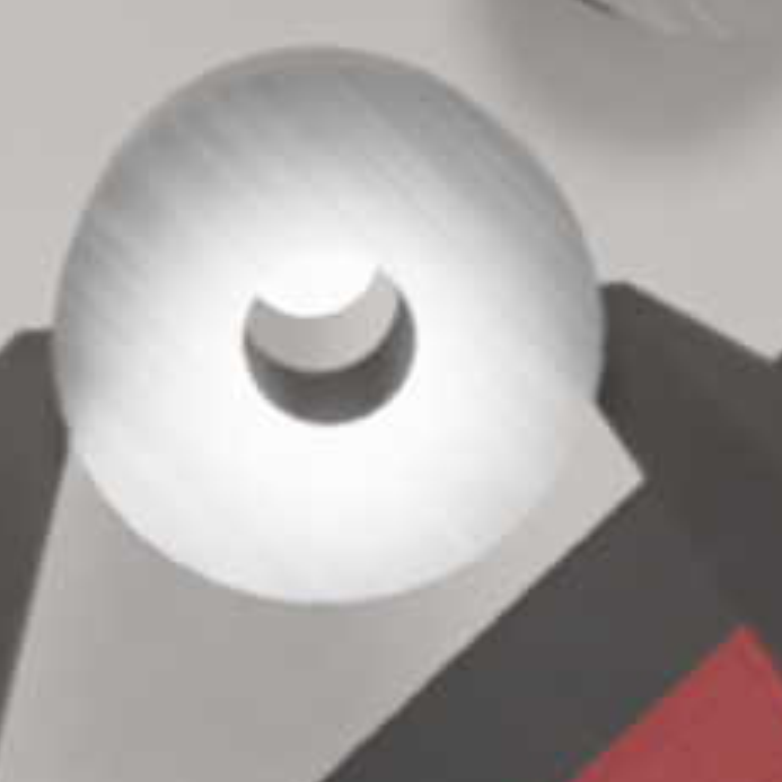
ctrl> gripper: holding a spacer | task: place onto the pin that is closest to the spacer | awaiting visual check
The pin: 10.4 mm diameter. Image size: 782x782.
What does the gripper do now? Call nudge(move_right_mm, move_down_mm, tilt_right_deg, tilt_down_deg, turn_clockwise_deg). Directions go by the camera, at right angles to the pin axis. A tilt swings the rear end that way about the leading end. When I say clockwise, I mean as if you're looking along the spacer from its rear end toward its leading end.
nudge(0.0, -0.3, -1, 0, 0)
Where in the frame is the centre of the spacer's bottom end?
(317, 292)
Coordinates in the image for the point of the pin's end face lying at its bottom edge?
(309, 313)
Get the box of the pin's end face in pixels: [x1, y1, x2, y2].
[242, 180, 376, 312]
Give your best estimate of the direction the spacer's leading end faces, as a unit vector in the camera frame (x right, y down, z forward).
[-0.07, -0.22, 0.97]
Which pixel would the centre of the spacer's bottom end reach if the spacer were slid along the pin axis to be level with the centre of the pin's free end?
(309, 251)
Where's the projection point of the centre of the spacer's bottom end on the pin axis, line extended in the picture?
(317, 287)
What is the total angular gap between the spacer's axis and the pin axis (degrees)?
1°
